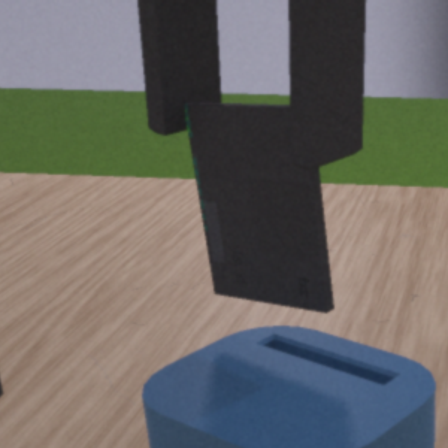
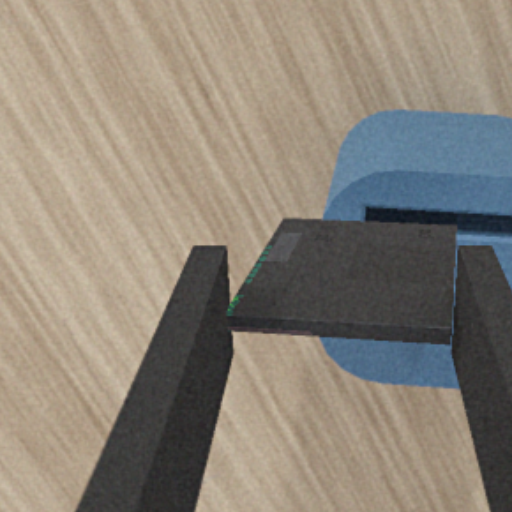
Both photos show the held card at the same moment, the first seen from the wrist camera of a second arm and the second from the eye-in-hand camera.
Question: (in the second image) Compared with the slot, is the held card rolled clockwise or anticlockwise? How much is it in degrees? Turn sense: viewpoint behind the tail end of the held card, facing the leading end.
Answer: 3 deg anticlockwise

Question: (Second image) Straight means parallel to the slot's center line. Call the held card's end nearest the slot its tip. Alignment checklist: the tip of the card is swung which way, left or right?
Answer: right

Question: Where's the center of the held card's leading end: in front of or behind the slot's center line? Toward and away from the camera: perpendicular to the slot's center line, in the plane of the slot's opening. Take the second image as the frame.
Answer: In front

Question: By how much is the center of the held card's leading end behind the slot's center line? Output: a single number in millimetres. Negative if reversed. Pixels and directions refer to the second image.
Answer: -2

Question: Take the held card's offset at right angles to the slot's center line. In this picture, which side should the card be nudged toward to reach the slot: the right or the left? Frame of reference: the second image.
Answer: It should be nudged toward the right.

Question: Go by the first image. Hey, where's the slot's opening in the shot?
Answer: (325, 358)

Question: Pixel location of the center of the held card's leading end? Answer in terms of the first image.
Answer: (272, 302)

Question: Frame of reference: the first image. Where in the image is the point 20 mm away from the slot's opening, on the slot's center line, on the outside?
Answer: (320, 240)

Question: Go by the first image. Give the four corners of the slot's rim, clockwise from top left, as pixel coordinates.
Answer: (260, 342), (274, 335), (395, 374), (383, 382)

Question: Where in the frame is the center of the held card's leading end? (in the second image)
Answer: (369, 228)

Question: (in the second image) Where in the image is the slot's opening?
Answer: (451, 224)

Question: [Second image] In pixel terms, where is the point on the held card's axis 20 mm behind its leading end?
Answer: (350, 284)

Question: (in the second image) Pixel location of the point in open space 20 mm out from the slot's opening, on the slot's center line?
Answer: (460, 278)

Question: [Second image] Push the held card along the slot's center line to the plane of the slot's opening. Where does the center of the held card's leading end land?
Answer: (370, 212)

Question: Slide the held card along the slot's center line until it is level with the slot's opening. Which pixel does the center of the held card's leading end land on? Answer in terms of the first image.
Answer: (275, 338)

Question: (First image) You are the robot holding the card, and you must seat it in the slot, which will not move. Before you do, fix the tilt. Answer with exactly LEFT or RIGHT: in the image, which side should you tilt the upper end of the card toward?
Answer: RIGHT

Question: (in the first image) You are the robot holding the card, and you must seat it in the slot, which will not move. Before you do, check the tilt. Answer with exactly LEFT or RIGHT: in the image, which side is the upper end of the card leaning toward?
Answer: LEFT
